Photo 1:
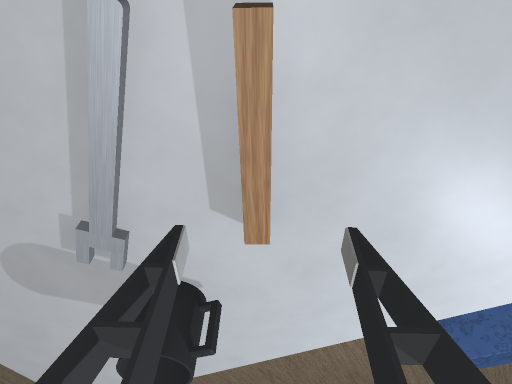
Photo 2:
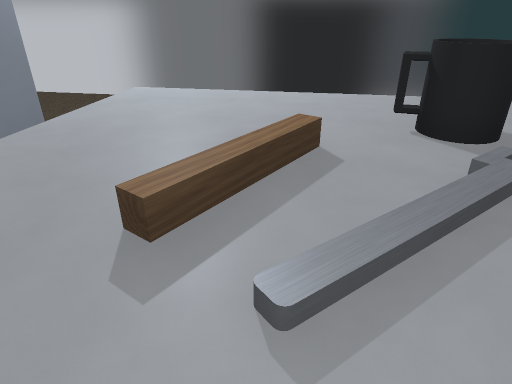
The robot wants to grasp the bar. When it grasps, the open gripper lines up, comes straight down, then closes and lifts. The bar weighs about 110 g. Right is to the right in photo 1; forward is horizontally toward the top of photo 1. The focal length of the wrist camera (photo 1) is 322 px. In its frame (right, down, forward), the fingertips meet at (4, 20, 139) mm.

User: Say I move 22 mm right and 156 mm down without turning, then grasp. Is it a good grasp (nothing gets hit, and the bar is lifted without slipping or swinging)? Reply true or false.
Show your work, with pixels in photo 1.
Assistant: Open fingertips: (252, 105) and (334, 105)
Their height above the table: 14 mm
Way in: a finger hits the bar at (251, 120).
Answer: false

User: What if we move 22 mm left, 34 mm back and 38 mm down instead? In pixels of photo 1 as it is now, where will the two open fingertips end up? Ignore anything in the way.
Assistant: (170, 232) and (283, 234)

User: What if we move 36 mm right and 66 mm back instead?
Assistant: (268, 324) and (390, 327)

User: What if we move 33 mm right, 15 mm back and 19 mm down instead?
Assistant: (264, 233) and (398, 235)

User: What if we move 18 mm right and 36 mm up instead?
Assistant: (219, 311) and (417, 315)

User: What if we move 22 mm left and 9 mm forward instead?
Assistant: (133, 219) and (293, 221)

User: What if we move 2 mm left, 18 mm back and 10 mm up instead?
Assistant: (182, 282) and (335, 285)

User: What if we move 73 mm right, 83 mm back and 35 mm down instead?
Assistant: (322, 292) and (423, 294)

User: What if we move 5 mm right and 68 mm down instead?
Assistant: (218, 158) and (330, 159)
